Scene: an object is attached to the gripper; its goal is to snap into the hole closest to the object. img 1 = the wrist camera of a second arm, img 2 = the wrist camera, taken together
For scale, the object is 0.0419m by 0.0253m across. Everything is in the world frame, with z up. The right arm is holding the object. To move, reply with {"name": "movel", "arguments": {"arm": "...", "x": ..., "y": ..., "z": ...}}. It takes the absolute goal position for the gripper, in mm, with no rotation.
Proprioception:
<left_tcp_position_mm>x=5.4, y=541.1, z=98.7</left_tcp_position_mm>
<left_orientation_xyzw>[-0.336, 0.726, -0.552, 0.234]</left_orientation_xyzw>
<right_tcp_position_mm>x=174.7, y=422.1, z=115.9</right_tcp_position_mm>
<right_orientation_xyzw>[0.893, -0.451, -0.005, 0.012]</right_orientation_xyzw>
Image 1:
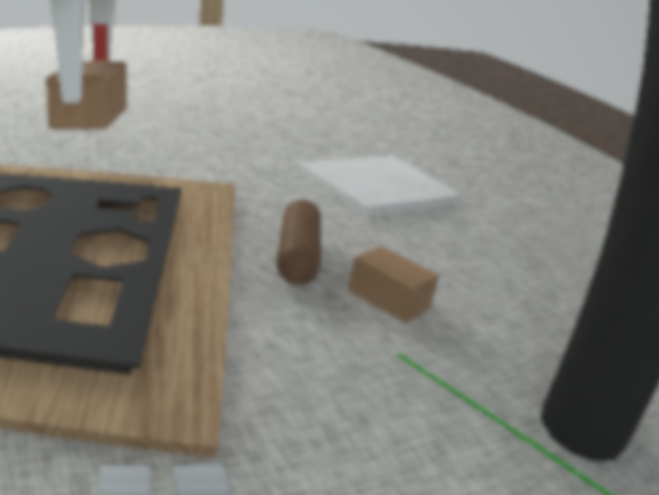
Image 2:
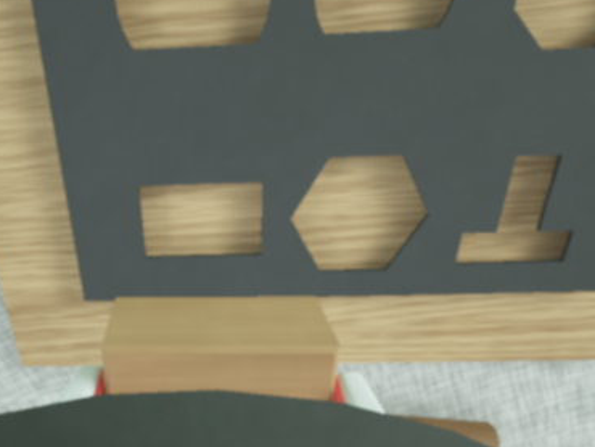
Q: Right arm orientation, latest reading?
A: [0.893, -0.451, -0.005, 0.012]
